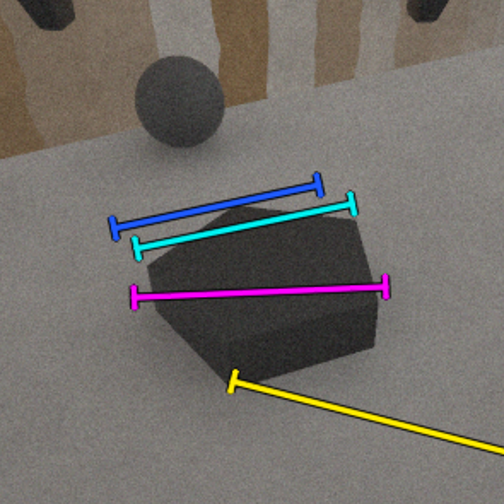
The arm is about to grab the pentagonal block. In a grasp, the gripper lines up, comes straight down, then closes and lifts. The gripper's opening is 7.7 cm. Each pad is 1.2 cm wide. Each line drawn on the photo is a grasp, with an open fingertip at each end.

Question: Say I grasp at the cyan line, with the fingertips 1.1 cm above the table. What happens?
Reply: It slips out as the fingers close.
